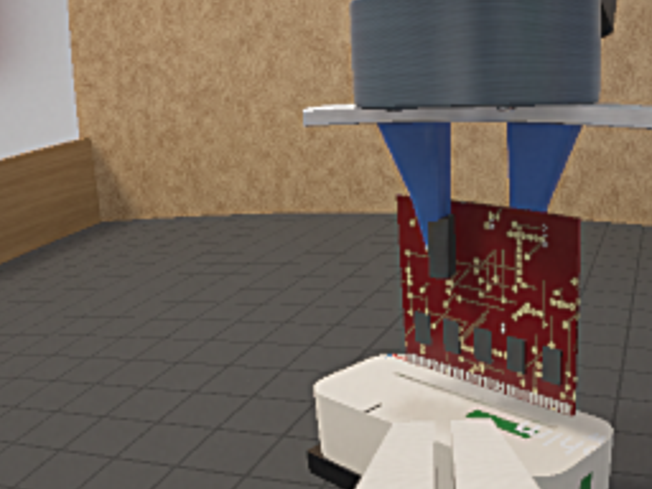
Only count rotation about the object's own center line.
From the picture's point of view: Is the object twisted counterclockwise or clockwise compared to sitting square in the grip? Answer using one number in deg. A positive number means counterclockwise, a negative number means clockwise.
-18
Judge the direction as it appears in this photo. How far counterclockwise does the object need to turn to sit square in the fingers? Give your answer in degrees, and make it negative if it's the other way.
18
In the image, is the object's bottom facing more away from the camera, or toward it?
away
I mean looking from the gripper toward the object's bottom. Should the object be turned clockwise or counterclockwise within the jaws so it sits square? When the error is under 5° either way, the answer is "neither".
counterclockwise
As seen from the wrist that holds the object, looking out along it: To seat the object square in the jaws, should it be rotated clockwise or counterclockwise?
counterclockwise
